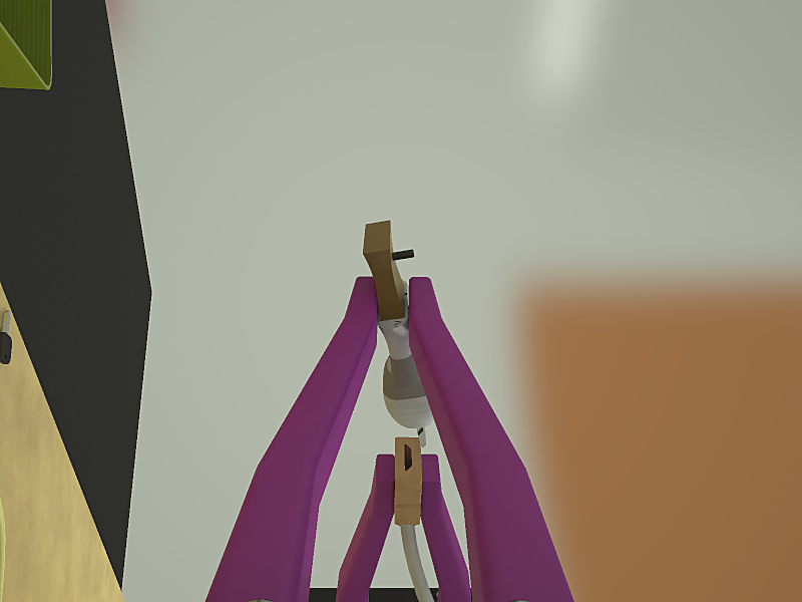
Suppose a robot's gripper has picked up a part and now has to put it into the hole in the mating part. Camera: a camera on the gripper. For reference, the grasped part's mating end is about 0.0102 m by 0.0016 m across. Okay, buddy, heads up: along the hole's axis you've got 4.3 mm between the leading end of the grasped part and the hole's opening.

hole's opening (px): [408, 457]
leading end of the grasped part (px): [424, 439]
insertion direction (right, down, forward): [-0.01, 0.82, 0.57]
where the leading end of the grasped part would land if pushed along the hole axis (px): [423, 449]

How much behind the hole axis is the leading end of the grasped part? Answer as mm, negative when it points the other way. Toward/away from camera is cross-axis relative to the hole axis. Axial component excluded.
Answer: 4

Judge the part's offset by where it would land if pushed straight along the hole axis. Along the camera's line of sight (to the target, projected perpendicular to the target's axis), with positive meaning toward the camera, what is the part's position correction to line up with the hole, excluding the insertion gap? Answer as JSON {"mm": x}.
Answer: {"mm": 4}

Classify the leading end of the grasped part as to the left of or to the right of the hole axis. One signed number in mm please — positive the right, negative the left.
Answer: 5

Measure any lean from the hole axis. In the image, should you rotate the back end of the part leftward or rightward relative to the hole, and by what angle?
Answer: Rightward, 11°

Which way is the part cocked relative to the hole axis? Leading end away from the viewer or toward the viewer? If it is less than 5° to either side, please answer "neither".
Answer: neither

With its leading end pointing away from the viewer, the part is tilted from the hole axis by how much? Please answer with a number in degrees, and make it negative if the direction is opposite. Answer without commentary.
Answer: -1
